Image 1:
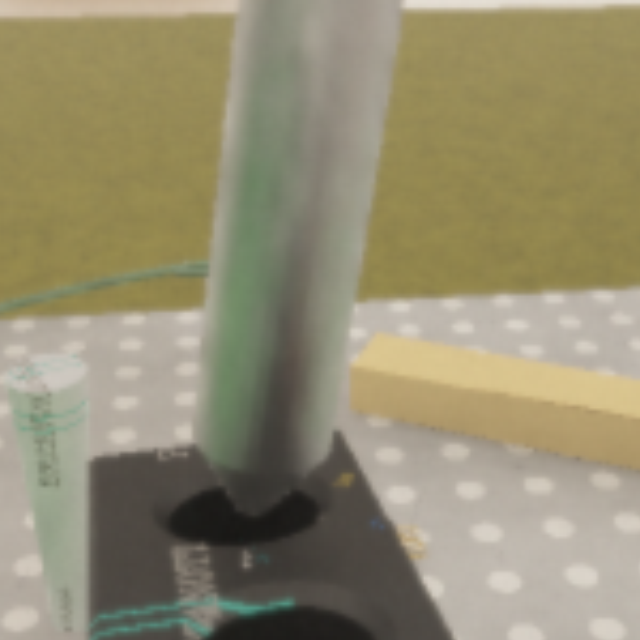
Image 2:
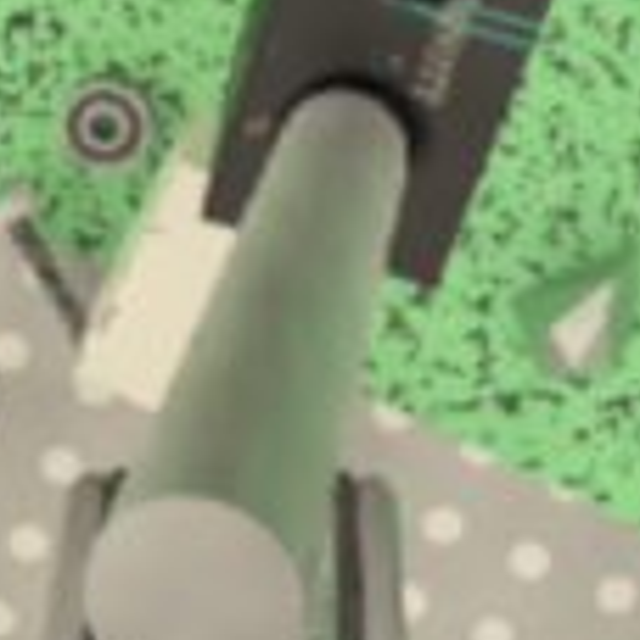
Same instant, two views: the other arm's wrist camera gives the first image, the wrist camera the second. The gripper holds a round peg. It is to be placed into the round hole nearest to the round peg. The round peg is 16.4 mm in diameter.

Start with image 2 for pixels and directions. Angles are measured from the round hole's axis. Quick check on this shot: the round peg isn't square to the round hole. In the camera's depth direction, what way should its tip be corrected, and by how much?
Toward the camera, 13°
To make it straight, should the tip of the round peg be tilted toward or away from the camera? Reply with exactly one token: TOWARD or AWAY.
TOWARD
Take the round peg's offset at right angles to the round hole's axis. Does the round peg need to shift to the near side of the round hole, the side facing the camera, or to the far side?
far
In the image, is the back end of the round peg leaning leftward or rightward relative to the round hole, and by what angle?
Leftward, 5°
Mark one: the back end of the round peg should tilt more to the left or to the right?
right
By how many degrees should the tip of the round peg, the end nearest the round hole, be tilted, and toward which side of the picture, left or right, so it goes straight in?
5° to the left
